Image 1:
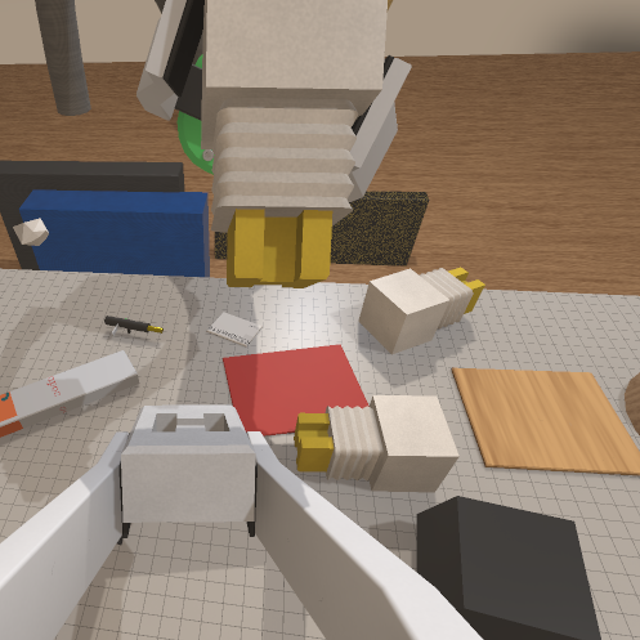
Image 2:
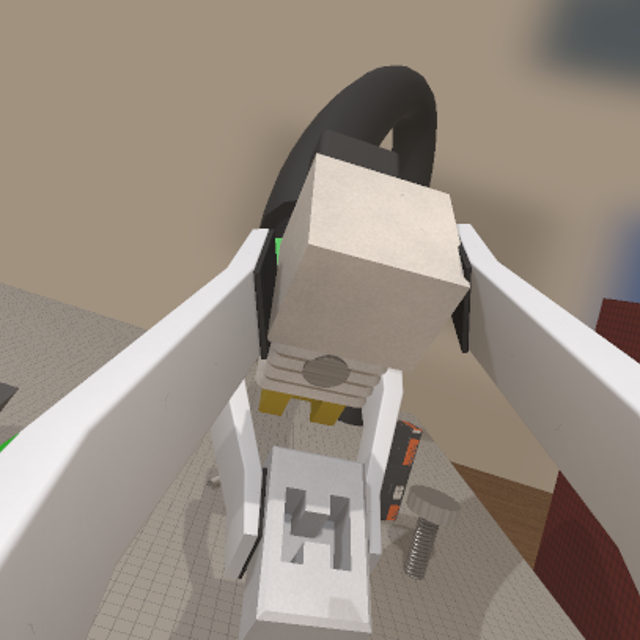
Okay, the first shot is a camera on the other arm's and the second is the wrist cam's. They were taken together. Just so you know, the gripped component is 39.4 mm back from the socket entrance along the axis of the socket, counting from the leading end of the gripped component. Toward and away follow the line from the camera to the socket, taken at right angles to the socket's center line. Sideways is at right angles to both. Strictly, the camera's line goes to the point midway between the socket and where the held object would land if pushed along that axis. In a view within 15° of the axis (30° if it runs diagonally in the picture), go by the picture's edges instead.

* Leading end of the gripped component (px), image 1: x=273, y=283
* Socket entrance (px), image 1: x=190, y=421
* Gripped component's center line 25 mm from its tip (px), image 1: x=276, y=177
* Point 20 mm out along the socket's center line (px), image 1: x=190, y=354
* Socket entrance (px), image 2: x=317, y=527
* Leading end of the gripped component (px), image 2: x=298, y=386
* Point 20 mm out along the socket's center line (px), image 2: x=340, y=492
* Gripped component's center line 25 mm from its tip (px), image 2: x=326, y=333
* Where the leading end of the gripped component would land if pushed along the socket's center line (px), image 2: x=258, y=463
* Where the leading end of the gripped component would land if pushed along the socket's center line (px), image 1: x=268, y=437
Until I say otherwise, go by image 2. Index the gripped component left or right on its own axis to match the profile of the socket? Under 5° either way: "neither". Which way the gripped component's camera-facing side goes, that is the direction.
neither
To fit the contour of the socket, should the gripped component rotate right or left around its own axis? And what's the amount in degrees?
0.0°
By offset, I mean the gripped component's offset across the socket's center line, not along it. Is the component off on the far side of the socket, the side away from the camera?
Yes
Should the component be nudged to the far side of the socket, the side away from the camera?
No
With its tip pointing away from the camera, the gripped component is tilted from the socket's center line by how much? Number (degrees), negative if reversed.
+4.1
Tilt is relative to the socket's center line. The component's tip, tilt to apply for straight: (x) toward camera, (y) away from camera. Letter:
x
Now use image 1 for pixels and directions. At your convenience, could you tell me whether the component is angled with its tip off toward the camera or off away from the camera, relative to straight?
Toward
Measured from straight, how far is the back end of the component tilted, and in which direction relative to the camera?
4.1°, away from the camera
